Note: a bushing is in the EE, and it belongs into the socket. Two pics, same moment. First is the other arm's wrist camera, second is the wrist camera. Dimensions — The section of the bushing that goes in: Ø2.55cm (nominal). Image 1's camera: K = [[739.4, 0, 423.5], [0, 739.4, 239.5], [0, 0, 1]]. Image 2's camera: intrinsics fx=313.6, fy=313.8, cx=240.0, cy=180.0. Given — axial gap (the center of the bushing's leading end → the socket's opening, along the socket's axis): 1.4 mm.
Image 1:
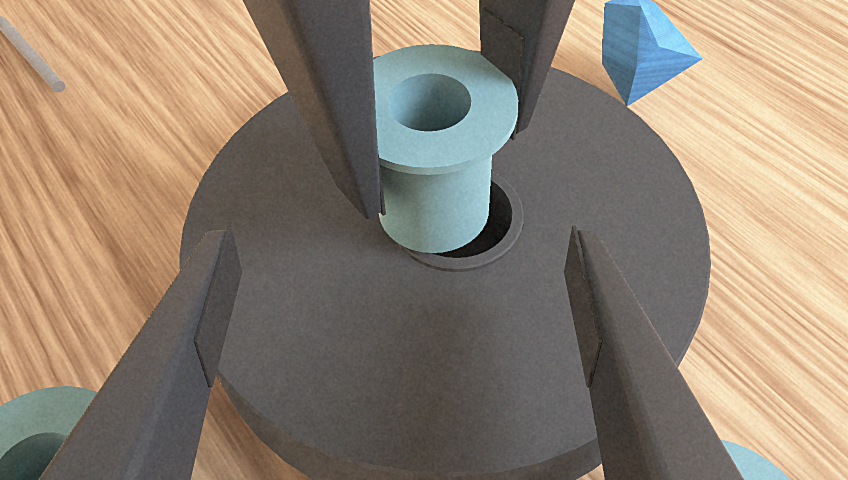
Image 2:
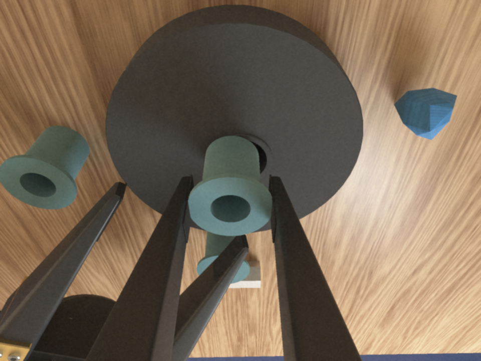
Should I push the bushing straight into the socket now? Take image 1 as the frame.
Not yet. Move the bushing 5.3 mm to the right. Then slide it straight in.
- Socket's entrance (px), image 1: (456, 212)
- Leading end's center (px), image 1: (433, 207)
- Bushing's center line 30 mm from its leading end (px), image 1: (430, 113)
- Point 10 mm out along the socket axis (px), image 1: (456, 184)
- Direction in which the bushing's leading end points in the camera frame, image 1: [0.03, 0.59, 0.81]
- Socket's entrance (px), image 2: (240, 161)
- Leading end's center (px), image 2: (232, 157)
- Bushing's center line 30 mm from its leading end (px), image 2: (230, 203)
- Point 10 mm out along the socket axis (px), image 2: (240, 174)
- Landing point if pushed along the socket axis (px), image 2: (232, 156)
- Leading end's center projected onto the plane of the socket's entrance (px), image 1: (433, 211)
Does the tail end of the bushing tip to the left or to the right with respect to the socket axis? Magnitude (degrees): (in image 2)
0 deg
